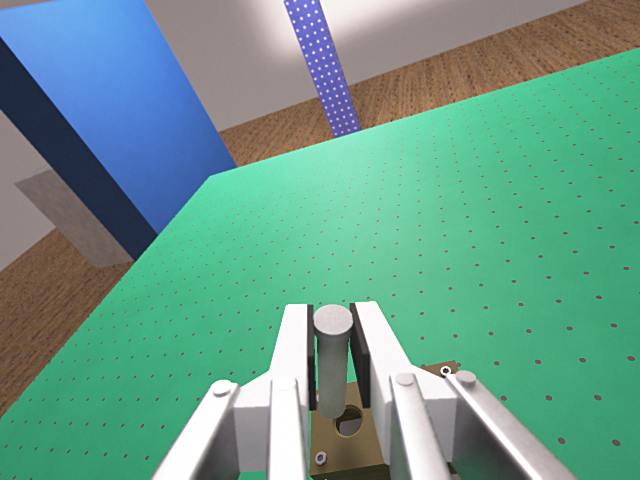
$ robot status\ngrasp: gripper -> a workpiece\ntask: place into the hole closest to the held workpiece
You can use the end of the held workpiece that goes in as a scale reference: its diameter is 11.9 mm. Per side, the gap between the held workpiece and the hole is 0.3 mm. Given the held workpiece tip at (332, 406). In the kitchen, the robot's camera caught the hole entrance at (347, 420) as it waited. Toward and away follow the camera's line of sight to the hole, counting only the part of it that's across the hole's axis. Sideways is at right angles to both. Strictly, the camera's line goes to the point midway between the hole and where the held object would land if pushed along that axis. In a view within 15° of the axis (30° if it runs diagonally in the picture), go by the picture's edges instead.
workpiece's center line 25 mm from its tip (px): (332, 372)
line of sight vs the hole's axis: 32 degrees
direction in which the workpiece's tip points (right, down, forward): [0.01, 0.82, 0.57]
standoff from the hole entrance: 10.3 mm
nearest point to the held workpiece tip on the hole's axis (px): (340, 409)
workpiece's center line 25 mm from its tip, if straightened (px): (310, 375)
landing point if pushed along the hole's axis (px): (339, 418)

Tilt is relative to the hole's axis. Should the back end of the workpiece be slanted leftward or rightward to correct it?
It should be slanted leftward.

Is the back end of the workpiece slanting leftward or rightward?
It slants rightward.

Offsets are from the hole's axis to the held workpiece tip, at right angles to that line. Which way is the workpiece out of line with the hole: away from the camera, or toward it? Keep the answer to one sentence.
It is out of line away from the camera.

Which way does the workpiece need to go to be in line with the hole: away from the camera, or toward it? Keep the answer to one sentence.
It needs to go toward the camera.
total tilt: 21 degrees
